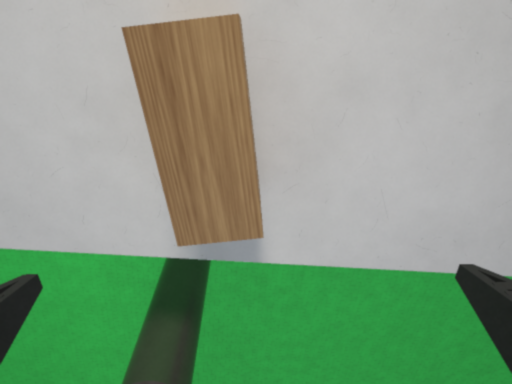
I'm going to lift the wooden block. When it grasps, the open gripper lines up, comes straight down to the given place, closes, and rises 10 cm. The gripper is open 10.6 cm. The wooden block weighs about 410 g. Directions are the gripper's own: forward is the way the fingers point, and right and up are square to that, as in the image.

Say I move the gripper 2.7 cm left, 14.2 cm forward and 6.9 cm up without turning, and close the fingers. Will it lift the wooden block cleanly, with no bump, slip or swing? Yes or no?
No
